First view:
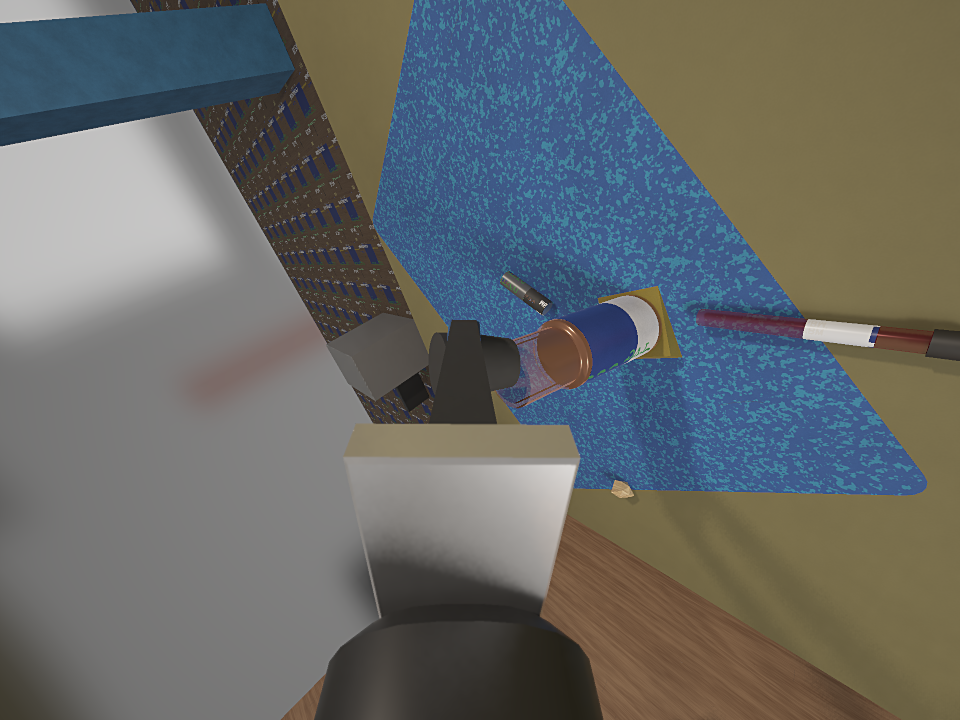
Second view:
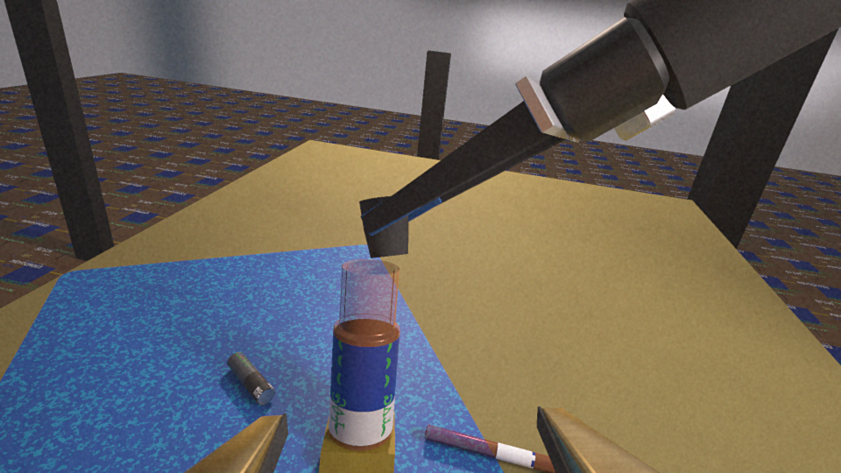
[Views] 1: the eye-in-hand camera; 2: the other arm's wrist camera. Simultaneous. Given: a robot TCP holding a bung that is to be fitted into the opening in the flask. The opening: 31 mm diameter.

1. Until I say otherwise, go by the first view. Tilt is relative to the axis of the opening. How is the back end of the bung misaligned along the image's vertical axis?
Tilted up
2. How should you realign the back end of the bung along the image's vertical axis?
Tilt it down
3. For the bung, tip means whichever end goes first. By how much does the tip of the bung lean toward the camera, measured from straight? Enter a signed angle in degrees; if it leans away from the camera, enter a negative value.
7°
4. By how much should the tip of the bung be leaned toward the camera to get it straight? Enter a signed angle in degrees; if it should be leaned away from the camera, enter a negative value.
-7°
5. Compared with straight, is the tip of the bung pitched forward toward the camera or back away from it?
The tip is pitched forward toward the camera.
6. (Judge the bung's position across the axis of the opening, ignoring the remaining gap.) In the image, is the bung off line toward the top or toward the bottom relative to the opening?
Toward the top
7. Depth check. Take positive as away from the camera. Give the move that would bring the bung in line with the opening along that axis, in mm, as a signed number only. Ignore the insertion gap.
+13.5
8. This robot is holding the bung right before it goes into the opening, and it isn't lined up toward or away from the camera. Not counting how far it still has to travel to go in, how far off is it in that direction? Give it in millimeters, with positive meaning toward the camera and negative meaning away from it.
+13.5 mm
